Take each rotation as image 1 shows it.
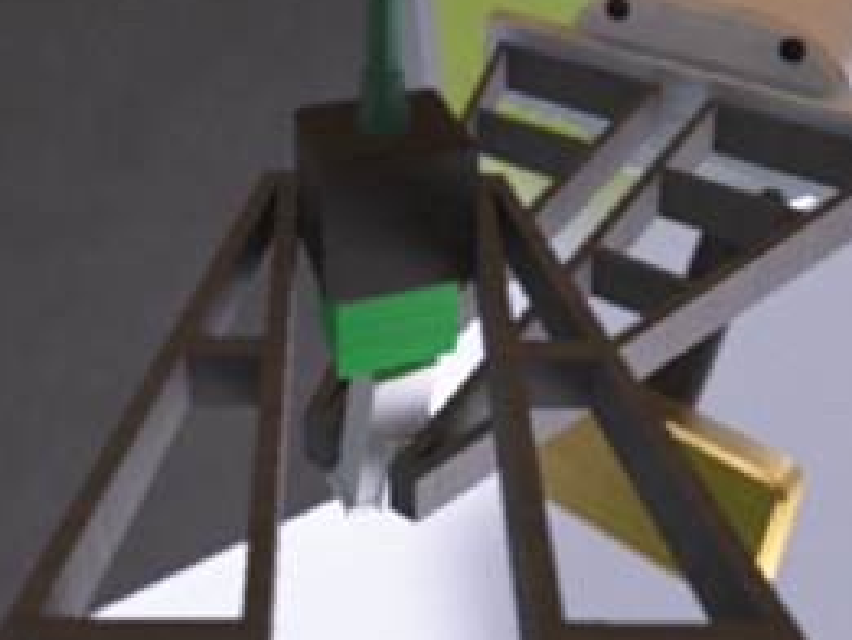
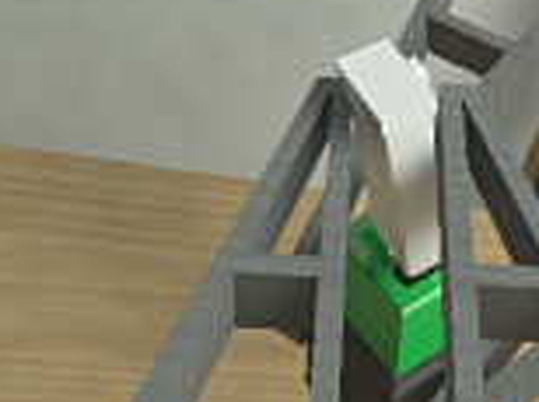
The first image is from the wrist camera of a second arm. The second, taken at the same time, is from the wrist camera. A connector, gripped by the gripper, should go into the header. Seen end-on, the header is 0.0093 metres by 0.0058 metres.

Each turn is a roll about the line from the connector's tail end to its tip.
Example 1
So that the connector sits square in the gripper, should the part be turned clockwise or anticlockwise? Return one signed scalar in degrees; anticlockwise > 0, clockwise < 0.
28

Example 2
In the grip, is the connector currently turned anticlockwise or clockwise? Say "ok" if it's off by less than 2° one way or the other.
clockwise
